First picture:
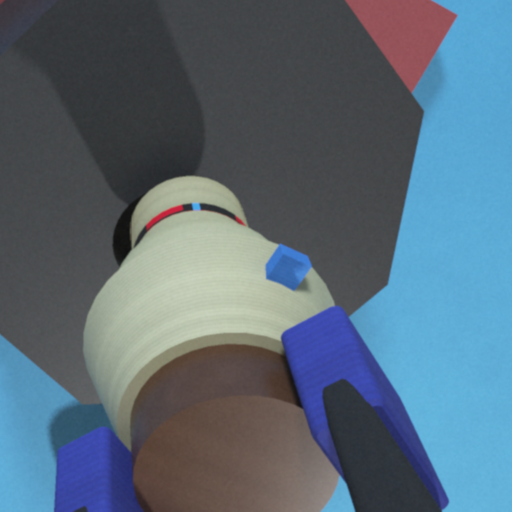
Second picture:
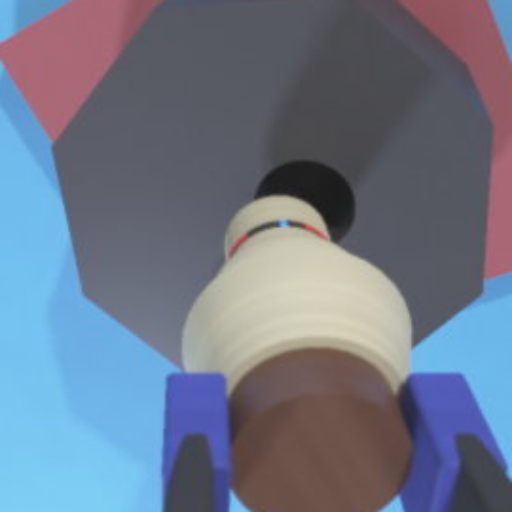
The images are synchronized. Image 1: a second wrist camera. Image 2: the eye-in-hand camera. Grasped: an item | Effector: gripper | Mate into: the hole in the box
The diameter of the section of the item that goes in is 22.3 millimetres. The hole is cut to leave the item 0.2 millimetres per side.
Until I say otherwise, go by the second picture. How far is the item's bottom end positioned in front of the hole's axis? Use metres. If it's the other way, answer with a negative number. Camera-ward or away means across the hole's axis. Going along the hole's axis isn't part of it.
-0.0047
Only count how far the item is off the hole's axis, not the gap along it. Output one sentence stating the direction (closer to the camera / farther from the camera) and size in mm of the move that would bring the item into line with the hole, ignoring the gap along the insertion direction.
Move it 4.7 mm closer to the camera.
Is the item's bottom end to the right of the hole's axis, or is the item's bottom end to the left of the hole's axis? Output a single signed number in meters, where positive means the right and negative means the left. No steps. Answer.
-0.0047
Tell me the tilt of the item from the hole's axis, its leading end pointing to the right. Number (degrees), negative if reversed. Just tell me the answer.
-11
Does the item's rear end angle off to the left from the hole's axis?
no
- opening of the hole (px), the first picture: (166, 239)
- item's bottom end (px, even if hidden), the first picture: (187, 225)
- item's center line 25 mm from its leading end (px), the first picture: (200, 295)
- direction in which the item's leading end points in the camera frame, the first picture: [-0.01, -0.49, 0.87]
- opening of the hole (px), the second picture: (303, 208)
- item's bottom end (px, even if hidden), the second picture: (275, 240)
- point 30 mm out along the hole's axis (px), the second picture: (293, 274)
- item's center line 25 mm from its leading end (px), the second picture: (287, 303)
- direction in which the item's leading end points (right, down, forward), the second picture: [-0.01, -0.49, 0.87]
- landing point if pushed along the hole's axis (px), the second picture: (279, 223)
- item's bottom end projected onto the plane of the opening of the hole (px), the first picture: (176, 209)
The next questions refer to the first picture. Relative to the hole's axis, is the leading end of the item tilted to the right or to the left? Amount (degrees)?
right, 9 deg
